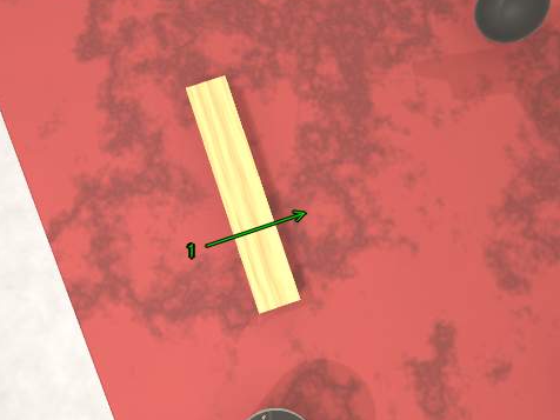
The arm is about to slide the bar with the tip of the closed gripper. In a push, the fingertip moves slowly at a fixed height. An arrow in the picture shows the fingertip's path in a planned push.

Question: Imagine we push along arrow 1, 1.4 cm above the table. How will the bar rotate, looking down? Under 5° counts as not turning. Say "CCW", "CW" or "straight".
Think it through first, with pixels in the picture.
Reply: The push goes from (206, 246) to (304, 213).
In the picture, it goes mostly right.
The center of mass is at (242, 192).
The push's line passes below the center of mass.
Pushing right, below the center of mass, turns it counterclockwise.
Answer: CCW
